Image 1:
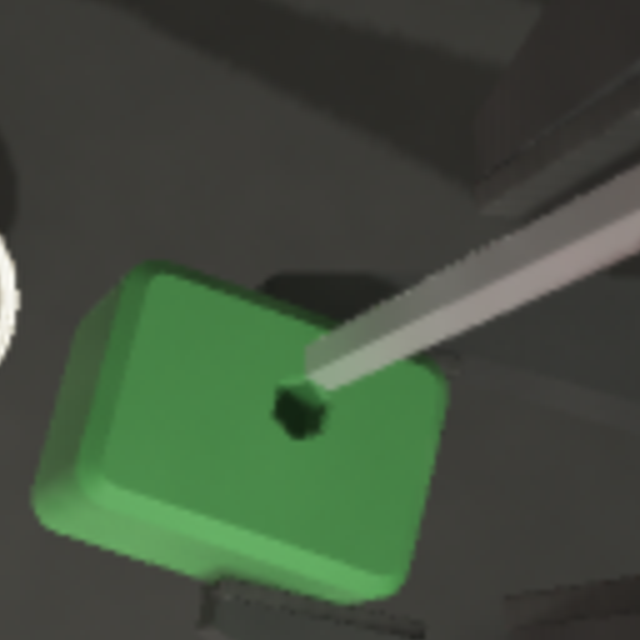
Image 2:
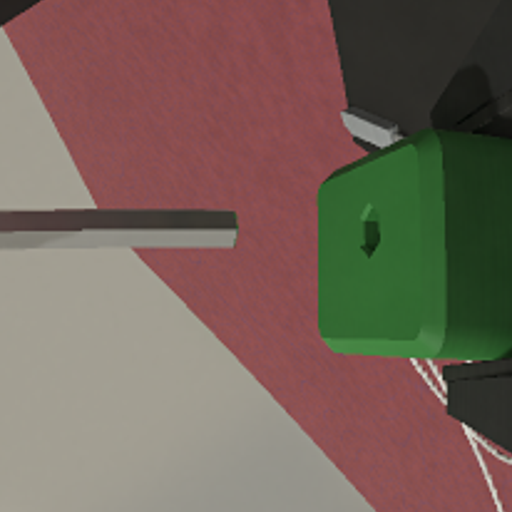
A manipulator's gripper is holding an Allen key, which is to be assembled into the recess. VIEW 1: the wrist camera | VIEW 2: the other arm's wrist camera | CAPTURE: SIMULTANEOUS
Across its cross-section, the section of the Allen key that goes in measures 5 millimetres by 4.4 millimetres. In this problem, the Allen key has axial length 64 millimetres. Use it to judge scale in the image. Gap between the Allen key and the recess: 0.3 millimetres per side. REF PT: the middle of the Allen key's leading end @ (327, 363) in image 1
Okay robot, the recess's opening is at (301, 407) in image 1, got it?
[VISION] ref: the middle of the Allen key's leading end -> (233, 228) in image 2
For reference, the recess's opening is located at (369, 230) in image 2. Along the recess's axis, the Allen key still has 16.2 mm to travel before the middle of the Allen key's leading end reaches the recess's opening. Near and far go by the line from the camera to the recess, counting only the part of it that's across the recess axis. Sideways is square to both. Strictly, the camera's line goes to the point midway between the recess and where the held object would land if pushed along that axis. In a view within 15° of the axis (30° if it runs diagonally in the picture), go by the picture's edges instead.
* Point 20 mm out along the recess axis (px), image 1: (381, 366)
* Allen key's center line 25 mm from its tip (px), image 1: (444, 304)
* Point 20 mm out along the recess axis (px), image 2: (210, 222)
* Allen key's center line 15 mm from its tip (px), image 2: (109, 228)
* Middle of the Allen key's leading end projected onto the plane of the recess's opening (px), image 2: (357, 234)
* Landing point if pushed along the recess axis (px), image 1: (266, 396)
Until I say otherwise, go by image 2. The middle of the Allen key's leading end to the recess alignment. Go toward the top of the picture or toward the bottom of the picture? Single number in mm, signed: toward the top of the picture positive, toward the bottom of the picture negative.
0.6
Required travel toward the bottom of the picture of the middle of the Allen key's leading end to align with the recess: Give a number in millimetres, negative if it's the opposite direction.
-0.6
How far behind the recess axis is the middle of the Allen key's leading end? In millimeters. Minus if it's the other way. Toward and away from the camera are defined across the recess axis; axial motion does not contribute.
3.6
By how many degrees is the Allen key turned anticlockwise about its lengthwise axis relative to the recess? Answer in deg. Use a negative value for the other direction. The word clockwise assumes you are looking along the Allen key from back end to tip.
17
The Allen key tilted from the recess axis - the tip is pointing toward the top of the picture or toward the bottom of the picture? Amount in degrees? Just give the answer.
1° up
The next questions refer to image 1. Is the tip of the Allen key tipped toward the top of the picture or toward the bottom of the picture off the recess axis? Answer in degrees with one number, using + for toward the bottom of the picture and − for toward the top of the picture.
-1
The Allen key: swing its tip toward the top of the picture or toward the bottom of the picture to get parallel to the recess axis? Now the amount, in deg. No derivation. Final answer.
1° down
